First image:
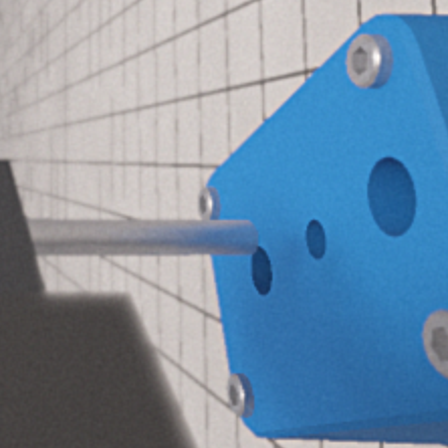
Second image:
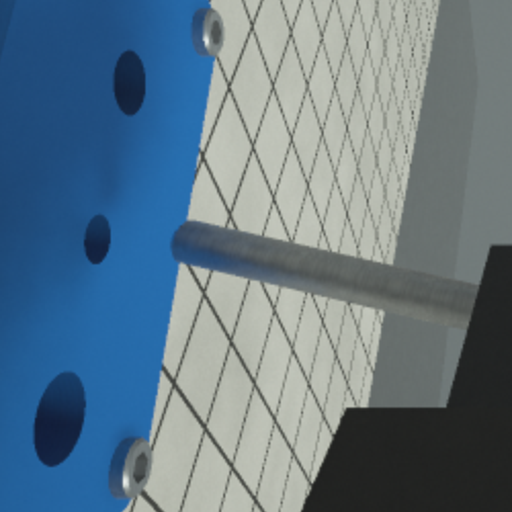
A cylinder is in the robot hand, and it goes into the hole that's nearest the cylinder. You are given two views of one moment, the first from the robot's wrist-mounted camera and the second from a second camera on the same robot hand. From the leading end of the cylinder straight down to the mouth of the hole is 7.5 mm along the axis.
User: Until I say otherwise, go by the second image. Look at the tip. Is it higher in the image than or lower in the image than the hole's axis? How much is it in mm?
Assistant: 0 mm
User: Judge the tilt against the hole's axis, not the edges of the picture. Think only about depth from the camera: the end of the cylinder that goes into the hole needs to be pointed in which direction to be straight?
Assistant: Toward the camera
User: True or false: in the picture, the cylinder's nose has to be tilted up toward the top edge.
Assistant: False
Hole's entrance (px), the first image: [315, 239]
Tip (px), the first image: [251, 237]
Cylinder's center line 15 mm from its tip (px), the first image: [137, 237]
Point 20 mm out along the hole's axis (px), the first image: [144, 234]
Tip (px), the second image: [179, 239]
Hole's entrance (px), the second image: [97, 239]
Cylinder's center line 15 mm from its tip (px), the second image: [328, 274]
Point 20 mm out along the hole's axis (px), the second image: [315, 240]
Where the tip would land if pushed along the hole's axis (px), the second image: [97, 239]
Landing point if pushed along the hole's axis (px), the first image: [315, 239]
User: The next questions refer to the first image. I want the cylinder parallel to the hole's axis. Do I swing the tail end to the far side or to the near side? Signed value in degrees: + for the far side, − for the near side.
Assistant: 14
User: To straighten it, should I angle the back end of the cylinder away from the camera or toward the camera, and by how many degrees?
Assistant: Away from the camera, 14 degrees
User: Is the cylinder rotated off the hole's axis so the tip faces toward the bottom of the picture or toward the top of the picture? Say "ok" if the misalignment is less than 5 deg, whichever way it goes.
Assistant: ok
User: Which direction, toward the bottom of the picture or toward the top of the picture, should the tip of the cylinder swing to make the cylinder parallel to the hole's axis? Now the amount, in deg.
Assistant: 1 deg down
